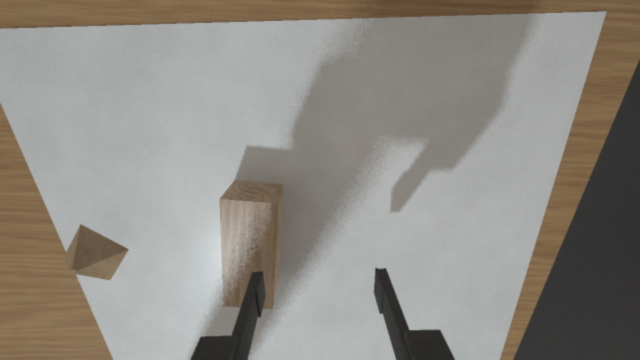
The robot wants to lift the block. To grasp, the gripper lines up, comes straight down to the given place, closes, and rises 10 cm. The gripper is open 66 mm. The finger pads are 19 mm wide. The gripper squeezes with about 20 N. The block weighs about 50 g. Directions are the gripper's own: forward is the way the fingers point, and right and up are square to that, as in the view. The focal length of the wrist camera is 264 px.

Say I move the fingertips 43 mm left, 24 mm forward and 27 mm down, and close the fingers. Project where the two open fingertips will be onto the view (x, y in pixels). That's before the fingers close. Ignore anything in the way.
(213, 291) and (305, 288)

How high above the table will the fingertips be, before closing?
19 mm

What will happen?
It's held firmly, and lifts cleanly.

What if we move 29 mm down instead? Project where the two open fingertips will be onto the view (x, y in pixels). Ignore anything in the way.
(268, 319) and (371, 316)

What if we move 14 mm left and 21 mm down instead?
(245, 310) and (350, 307)

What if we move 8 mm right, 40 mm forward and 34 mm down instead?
(288, 280) and (371, 278)
